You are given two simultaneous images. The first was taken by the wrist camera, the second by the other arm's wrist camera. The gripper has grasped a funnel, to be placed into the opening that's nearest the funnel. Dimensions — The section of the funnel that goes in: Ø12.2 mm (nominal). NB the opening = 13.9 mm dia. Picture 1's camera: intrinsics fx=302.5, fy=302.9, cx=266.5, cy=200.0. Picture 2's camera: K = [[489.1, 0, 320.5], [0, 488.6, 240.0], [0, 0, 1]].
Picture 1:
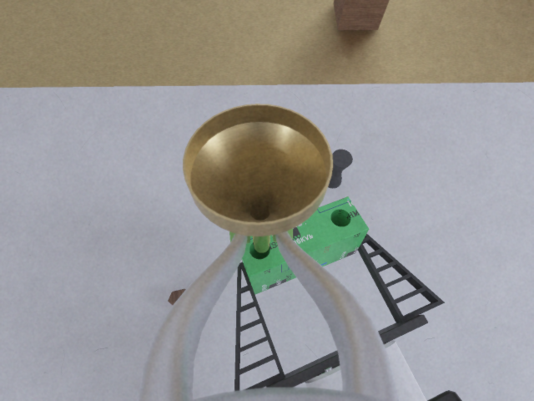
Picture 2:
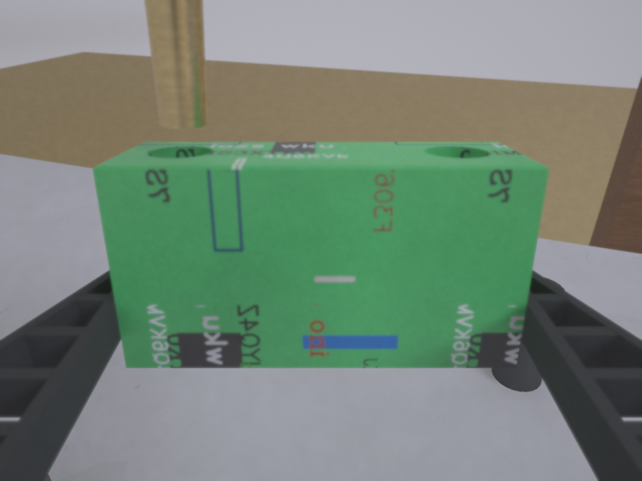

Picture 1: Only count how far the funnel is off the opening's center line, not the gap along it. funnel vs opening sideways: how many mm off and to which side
2 mm, right
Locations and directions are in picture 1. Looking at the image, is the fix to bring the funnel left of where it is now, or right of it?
The fix is to bring it left.
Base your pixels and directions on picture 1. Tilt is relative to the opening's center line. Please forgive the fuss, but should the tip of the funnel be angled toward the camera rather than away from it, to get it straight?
Yes
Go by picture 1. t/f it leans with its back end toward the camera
true
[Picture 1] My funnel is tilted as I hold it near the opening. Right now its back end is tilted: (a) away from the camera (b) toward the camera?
b
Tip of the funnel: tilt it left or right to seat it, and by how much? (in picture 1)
Right by 2°
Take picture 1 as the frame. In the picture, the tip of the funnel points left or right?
left
